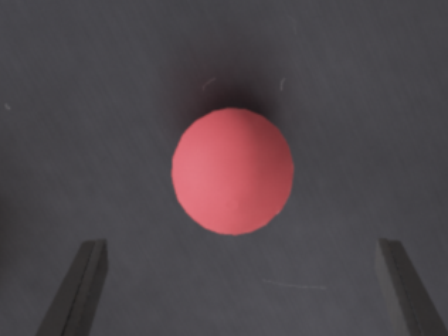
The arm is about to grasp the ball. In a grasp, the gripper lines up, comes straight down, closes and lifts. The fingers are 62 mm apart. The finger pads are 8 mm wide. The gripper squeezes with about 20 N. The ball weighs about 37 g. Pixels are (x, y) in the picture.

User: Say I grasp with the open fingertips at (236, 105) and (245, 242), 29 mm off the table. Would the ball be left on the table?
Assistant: No
